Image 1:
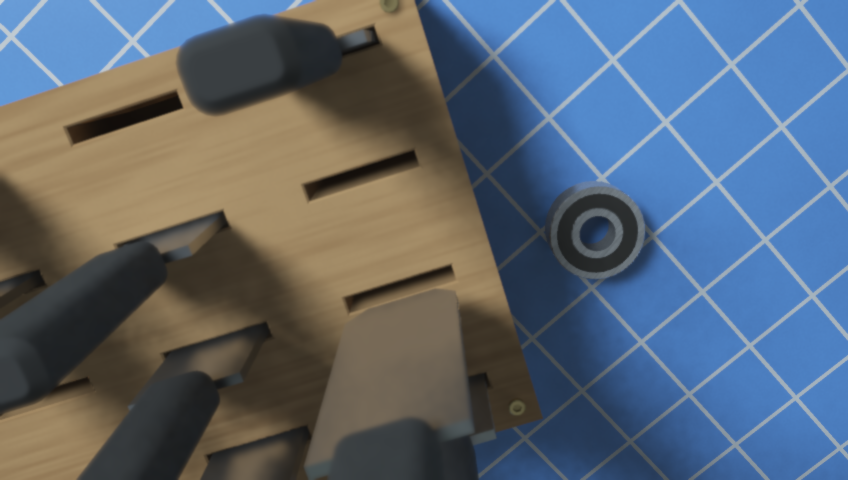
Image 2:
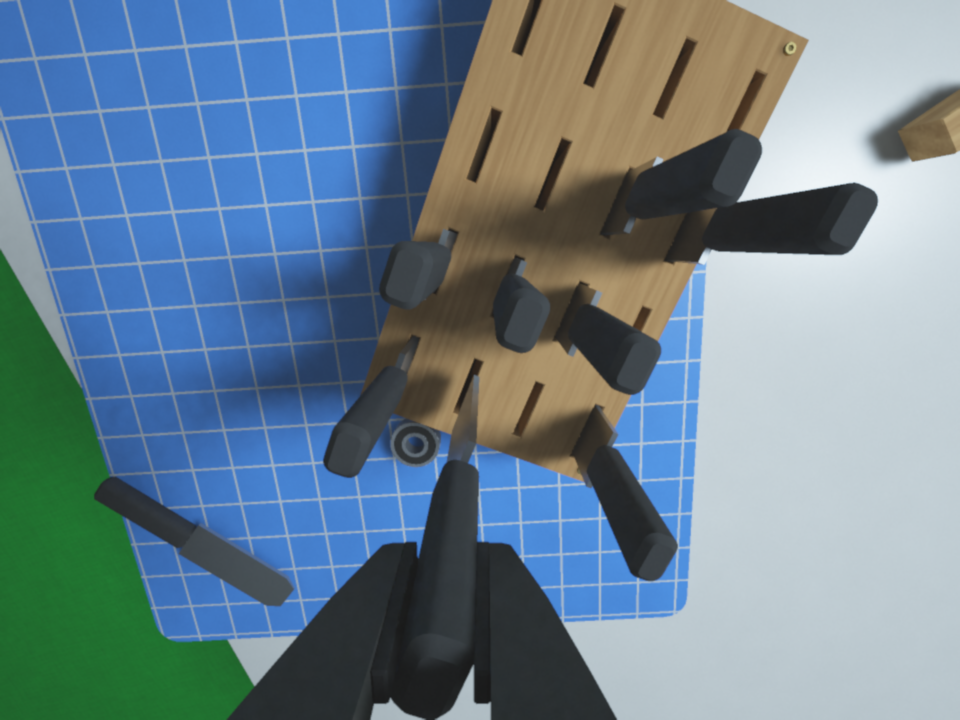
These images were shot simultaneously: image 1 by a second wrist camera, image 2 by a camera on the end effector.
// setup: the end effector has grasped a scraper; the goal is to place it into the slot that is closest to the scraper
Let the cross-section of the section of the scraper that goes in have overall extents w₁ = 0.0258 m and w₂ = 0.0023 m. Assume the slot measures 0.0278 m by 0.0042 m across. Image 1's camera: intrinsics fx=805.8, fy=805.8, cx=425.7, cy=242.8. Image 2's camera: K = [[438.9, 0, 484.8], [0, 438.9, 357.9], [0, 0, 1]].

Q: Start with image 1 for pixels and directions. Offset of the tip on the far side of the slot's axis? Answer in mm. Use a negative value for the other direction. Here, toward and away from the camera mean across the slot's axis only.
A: -1
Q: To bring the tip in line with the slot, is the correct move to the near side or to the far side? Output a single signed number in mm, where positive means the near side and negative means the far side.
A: -1
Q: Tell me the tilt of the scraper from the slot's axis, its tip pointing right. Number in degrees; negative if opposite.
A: 0.4
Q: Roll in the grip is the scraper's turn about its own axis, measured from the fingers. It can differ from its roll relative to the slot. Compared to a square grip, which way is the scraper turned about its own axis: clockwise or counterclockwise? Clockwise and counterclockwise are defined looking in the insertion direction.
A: clockwise
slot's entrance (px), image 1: (400, 289)
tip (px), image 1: (402, 300)
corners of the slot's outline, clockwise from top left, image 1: (344, 298), (451, 265), (456, 281), (349, 313)
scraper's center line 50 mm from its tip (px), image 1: (394, 392)
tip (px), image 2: (466, 397)
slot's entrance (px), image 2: (467, 387)
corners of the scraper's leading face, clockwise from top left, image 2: (472, 379), (474, 380), (460, 414), (458, 414)
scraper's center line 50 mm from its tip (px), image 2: (459, 449)
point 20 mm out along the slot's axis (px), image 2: (465, 403)
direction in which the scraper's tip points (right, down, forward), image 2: [0.00, -0.25, 0.97]
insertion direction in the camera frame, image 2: [0.00, -0.25, 0.97]
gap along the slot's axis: 10 mm
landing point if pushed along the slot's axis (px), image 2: (467, 389)
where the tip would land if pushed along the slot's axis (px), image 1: (403, 287)
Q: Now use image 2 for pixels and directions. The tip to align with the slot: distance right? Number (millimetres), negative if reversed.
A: 0
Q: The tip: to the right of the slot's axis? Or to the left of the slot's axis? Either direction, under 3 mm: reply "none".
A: none
